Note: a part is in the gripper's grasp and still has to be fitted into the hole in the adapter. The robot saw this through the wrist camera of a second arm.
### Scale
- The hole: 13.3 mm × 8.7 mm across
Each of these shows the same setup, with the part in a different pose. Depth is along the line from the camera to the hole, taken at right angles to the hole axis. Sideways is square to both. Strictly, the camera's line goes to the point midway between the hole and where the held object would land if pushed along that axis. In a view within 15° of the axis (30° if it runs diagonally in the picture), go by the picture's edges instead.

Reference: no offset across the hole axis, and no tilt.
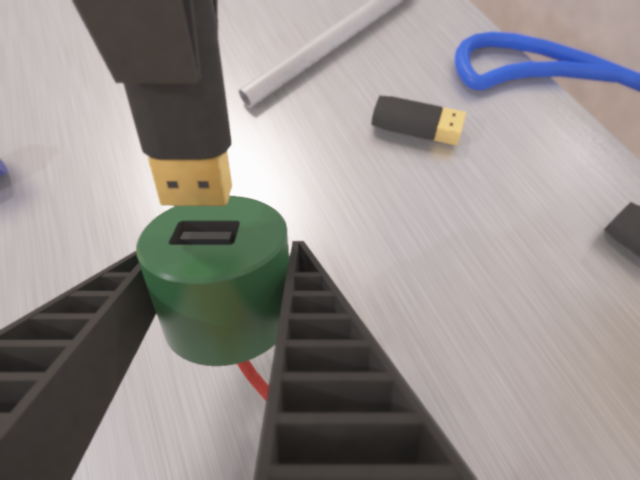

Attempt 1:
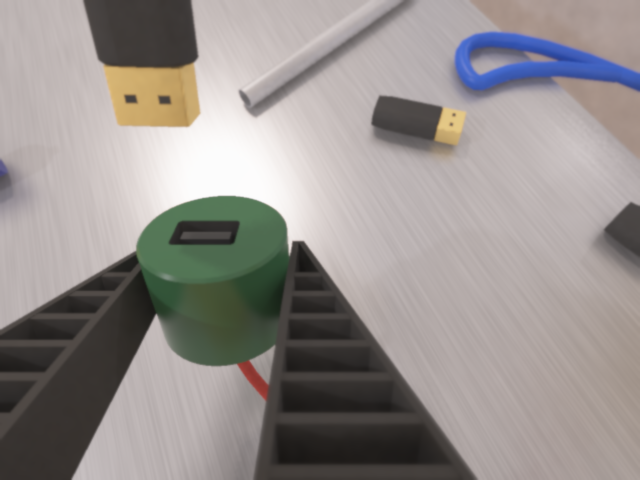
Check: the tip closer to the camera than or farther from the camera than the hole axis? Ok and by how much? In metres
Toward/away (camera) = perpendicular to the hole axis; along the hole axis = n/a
0.0038 m farther

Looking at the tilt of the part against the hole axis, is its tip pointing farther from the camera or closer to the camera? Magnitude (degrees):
2 degrees closer

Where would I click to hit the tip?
(161, 119)

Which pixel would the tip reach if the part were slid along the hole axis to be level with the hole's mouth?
(185, 225)

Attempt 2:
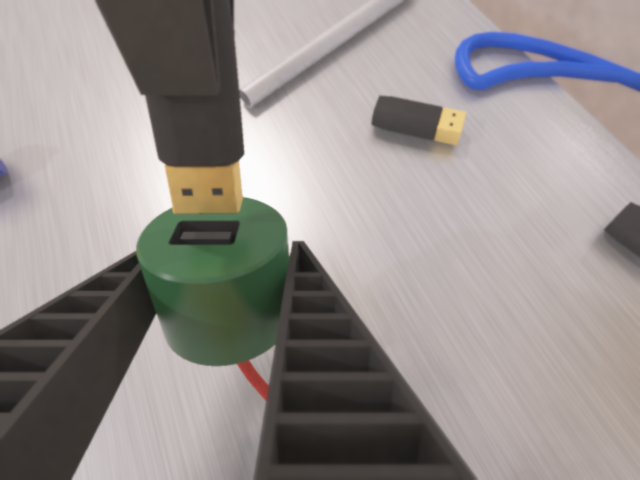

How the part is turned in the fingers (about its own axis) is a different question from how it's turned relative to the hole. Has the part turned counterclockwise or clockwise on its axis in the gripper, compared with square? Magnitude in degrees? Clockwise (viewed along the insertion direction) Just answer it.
2 degrees counterclockwise

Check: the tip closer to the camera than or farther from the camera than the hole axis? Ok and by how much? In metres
0.0003 m farther

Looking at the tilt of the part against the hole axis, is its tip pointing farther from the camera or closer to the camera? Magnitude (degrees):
5 degrees closer

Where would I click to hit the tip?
(209, 204)

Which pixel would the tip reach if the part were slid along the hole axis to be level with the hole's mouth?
(214, 229)

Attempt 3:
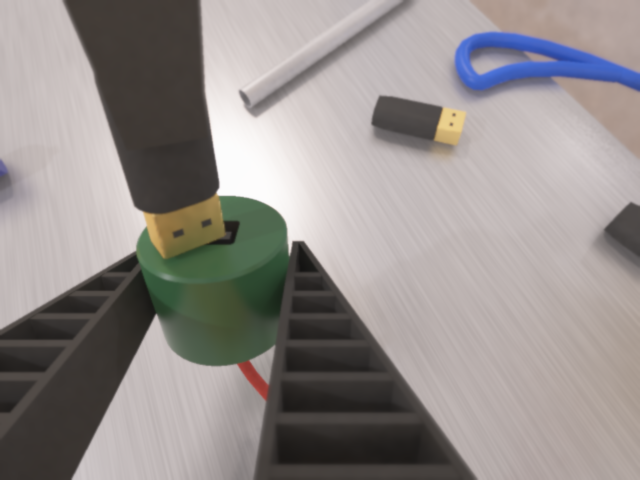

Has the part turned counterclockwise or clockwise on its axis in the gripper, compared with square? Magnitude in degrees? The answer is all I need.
14 degrees counterclockwise

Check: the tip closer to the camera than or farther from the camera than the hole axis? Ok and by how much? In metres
0.0023 m closer

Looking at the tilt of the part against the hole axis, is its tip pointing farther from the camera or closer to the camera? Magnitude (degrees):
0 degrees

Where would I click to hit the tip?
(188, 238)

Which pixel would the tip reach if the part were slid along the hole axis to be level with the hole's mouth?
(189, 241)

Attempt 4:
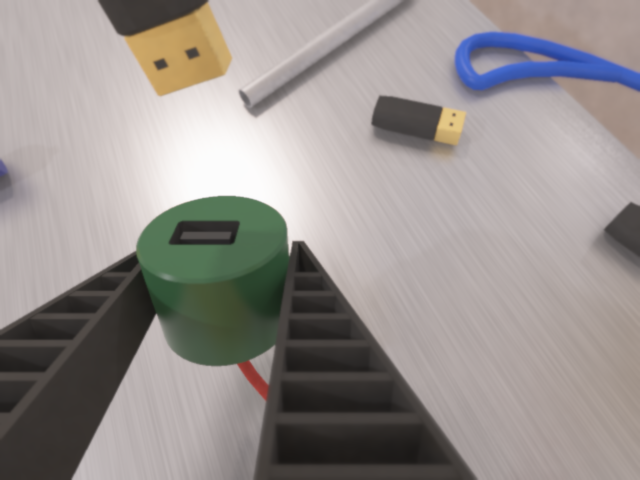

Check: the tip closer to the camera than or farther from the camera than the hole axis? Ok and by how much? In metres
0.0023 m farther

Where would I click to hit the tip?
(196, 77)

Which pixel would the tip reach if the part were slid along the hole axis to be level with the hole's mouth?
(221, 223)

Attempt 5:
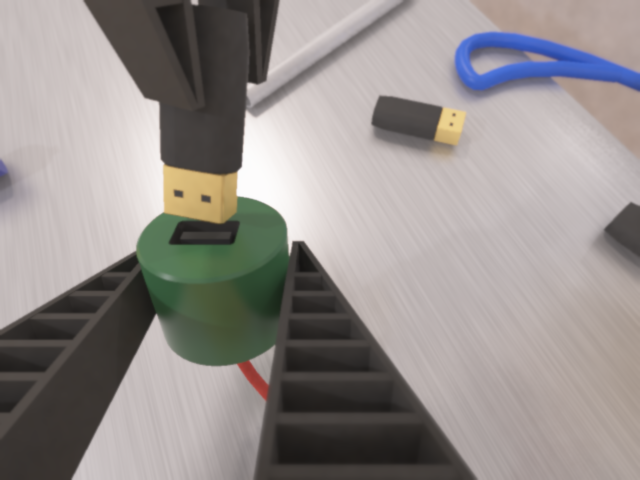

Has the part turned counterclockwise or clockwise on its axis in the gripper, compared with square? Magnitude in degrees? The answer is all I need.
21 degrees counterclockwise

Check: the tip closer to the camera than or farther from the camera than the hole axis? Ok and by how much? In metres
0.0018 m farther

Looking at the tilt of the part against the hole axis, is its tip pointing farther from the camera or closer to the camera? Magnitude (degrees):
10 degrees closer

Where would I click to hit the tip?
(201, 212)

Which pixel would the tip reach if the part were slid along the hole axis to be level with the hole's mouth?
(204, 227)
